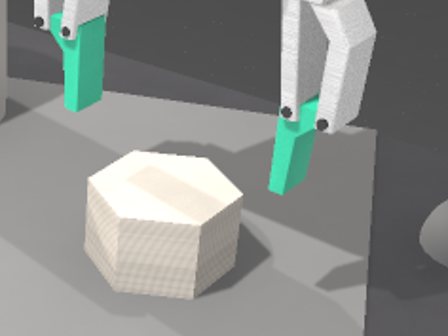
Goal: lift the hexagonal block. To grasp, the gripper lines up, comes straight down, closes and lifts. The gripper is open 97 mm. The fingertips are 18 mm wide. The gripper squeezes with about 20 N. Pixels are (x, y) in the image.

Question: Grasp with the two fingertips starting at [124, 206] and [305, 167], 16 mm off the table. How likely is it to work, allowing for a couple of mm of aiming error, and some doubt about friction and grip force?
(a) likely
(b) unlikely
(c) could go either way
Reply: b
